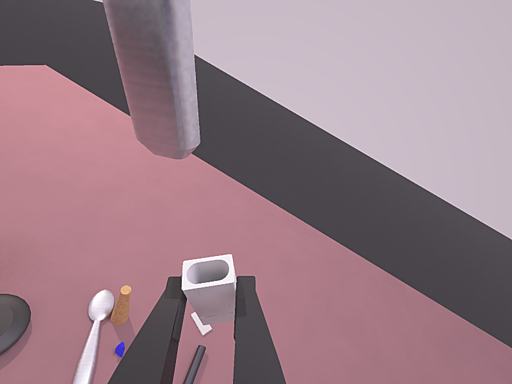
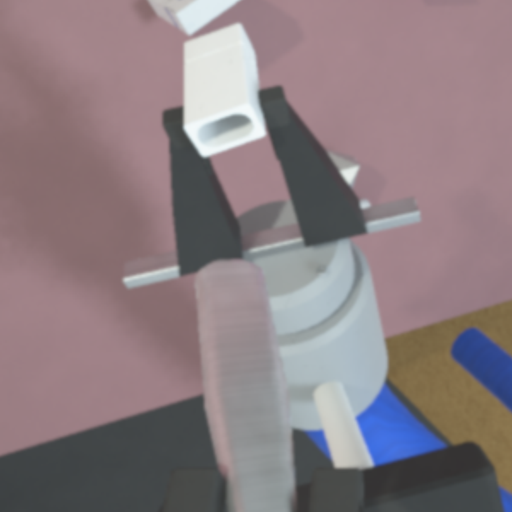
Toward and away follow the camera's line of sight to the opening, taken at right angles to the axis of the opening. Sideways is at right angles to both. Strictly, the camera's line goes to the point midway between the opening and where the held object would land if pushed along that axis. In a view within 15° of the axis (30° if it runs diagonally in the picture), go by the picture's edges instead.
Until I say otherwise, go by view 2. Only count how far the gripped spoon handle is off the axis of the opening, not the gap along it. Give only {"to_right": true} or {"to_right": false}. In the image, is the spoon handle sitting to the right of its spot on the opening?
{"to_right": false}

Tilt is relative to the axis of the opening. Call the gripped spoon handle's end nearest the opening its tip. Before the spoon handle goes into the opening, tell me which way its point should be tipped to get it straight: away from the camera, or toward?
Toward

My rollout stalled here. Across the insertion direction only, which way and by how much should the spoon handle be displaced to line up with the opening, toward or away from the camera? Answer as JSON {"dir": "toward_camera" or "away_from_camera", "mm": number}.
{"dir": "away_from_camera", "mm": 3.3}

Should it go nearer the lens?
No

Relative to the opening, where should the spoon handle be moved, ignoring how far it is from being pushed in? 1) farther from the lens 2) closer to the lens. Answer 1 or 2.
1

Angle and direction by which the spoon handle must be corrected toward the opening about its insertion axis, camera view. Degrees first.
25° counterclockwise

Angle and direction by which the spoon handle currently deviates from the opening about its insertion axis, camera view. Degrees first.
25° clockwise

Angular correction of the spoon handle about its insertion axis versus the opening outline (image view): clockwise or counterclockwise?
counterclockwise

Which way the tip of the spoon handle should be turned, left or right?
It should be turned to the right.
